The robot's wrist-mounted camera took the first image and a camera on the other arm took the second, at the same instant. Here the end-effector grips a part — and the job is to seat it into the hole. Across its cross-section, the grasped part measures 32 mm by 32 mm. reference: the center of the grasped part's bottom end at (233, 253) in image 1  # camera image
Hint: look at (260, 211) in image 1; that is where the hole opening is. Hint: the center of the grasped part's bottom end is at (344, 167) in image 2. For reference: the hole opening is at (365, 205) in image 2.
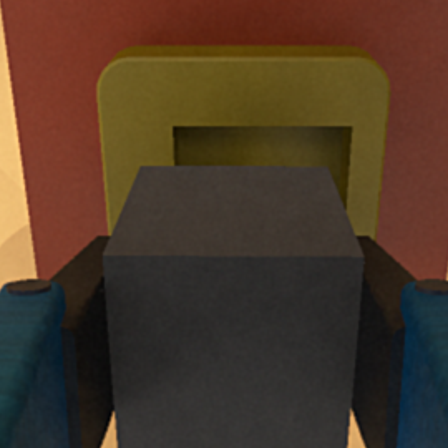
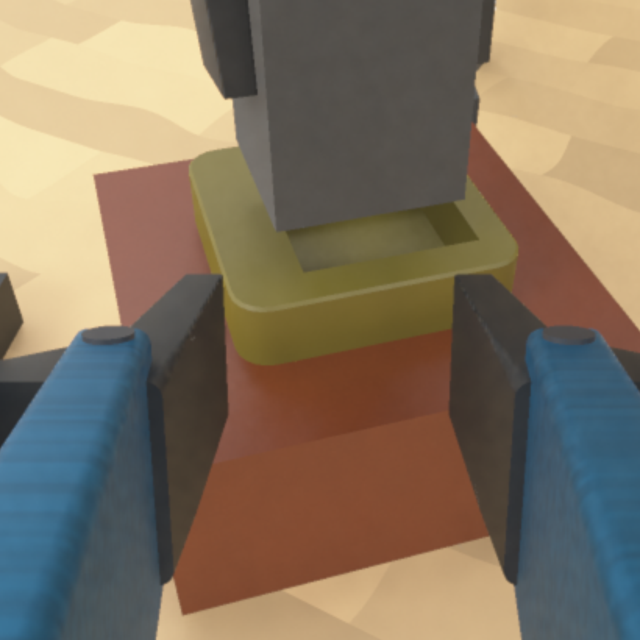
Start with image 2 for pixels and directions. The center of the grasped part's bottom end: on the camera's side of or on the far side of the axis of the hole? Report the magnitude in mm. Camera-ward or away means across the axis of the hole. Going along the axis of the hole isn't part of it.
camera's side, 5.2 mm
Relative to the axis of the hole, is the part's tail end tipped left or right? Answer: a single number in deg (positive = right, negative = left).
-1
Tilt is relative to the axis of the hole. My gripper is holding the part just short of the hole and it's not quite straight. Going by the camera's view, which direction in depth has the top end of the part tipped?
Away from the camera
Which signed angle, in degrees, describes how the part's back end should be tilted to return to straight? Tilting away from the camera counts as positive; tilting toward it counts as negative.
-2°
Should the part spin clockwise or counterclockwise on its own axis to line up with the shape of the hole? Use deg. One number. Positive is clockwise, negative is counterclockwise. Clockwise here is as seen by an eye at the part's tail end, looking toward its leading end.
0
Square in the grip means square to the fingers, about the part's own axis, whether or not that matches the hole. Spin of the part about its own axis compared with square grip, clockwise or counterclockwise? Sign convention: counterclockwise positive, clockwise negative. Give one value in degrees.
0
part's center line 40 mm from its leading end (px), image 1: (232, 364)
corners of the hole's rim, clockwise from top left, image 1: (172, 126), (352, 126), (340, 287), (178, 287)
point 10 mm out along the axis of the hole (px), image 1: (262, 231)
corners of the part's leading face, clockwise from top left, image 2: (236, 139), (400, 114), (464, 199), (276, 232)
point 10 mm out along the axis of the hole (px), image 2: (366, 158)
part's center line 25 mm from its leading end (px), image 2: (342, 25)
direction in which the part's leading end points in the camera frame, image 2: [0.02, 0.74, 0.67]
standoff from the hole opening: 11.2 mm
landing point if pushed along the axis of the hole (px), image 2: (344, 221)
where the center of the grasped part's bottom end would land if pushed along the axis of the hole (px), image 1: (233, 229)
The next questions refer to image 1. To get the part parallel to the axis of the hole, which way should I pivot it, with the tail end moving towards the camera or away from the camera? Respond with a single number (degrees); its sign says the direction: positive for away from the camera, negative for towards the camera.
2
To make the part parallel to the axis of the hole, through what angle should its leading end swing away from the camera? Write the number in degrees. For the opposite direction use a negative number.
-2
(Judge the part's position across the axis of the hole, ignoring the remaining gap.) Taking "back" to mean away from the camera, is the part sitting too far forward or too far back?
too far back
